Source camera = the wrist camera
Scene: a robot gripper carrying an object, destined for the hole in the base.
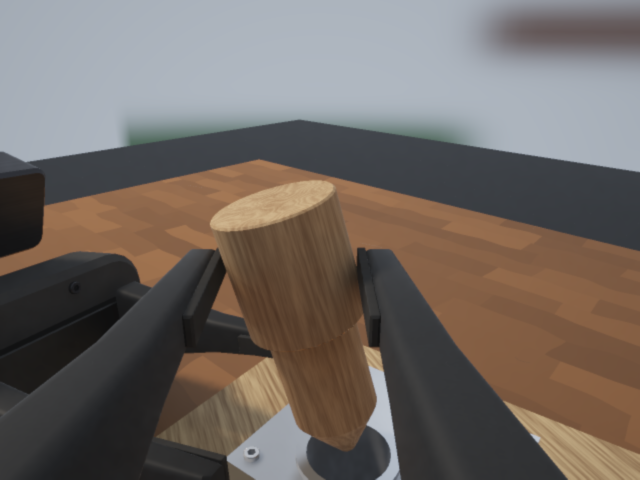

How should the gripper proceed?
Swing the object's back end 15° right, pivoting on its bottom. Move the object 1.5 mm towards the camera. Then guide it straight in.
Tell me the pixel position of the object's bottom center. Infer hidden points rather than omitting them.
(347, 444)
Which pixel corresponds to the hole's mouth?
(348, 450)
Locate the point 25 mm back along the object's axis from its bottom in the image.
(325, 374)
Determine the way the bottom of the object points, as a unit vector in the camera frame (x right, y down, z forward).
[0.26, 0.90, 0.34]
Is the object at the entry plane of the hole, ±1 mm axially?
yes
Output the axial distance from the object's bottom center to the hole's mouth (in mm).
0.8
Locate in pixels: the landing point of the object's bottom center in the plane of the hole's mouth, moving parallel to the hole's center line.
(347, 446)
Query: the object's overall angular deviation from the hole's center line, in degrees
15
